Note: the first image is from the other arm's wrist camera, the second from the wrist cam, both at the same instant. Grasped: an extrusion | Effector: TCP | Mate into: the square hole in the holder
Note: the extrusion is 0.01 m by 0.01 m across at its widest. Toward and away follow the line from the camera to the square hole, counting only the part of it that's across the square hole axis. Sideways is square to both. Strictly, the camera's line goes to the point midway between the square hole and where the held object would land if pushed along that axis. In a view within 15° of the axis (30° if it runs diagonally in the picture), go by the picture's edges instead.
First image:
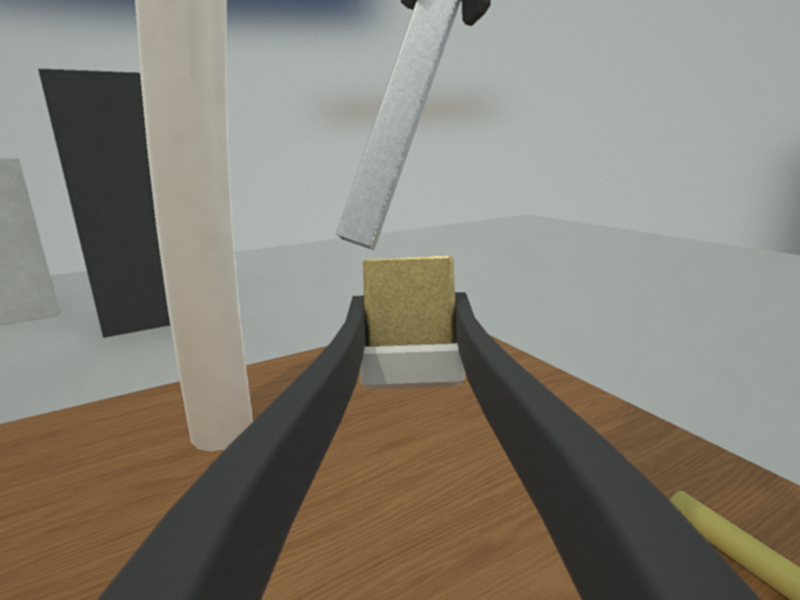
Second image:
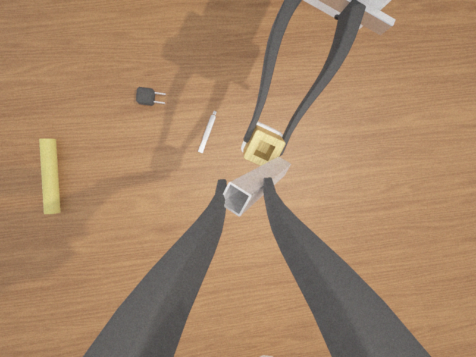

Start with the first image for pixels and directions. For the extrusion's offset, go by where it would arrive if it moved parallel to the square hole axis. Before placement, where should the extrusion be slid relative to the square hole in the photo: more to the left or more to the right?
It should be slid more to the right.
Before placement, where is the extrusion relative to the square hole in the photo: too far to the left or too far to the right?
It's too far to the left.
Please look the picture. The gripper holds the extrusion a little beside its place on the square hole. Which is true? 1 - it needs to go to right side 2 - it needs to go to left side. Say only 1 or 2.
1
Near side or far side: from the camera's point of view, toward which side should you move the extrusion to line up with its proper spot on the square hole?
Near side
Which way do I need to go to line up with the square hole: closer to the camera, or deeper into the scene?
Closer to the camera.
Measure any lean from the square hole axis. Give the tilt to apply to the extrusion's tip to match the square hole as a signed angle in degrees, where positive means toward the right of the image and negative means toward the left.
+21°
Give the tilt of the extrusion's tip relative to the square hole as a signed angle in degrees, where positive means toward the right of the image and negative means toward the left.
-21°
